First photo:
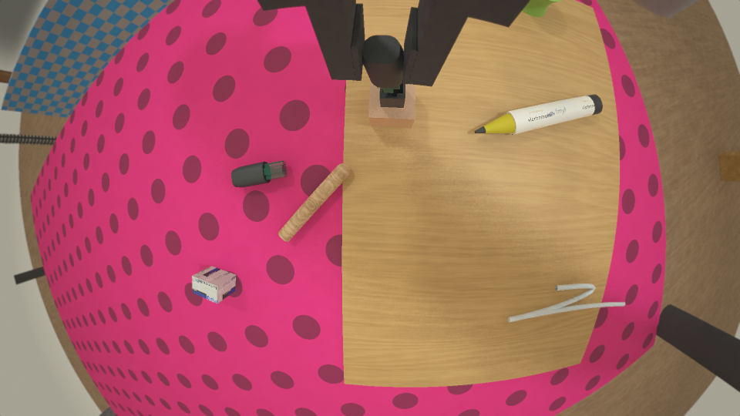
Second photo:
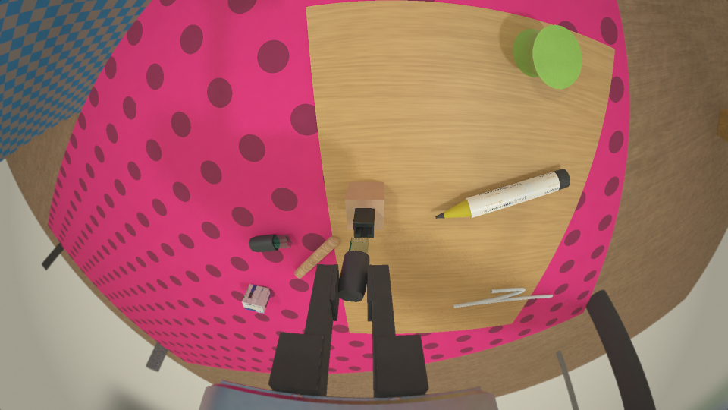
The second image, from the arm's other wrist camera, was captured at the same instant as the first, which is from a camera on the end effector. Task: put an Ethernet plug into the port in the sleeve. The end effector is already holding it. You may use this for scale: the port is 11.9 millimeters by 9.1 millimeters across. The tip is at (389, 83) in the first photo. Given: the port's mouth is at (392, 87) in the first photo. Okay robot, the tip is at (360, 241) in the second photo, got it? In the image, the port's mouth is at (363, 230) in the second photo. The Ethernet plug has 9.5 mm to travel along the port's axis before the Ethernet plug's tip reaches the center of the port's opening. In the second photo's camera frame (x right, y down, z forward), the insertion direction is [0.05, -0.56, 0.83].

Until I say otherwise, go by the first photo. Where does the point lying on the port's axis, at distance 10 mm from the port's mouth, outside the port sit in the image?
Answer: (392, 80)

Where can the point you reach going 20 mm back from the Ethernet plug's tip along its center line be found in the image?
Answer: (386, 70)

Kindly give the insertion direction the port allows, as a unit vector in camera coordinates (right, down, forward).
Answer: [0.07, -0.10, 0.99]

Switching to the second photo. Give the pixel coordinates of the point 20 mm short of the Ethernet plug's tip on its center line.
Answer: (356, 264)

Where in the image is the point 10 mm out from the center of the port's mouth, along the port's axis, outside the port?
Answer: (362, 240)

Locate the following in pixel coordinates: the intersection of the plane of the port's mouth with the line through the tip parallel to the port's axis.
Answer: (360, 232)

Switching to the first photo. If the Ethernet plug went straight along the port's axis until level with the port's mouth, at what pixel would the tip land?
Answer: (389, 89)

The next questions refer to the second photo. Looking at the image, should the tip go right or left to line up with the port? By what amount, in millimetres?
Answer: 2 mm right

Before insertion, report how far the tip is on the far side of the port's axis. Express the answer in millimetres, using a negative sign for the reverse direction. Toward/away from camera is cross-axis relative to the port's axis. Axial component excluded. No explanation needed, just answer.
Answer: 2

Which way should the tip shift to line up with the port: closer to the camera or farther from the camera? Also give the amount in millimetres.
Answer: 2 mm closer

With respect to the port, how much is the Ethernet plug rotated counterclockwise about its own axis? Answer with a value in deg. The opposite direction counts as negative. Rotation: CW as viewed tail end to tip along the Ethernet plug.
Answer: -1

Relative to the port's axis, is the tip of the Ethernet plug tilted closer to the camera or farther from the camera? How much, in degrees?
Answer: 4° closer

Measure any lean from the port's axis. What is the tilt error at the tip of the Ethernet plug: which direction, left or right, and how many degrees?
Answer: Right, 3°

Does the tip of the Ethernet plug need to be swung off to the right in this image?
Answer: No.
